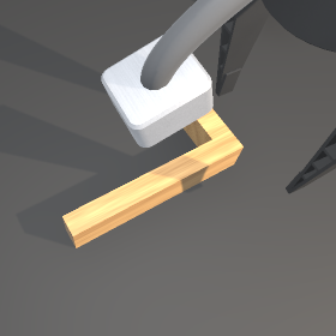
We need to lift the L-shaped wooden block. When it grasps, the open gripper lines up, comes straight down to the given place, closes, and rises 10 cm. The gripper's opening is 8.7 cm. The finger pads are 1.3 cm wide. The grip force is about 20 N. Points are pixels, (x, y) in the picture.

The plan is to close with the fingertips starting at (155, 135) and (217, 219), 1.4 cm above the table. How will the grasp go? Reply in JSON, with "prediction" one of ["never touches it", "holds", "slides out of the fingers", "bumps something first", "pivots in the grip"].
{"prediction": "holds"}
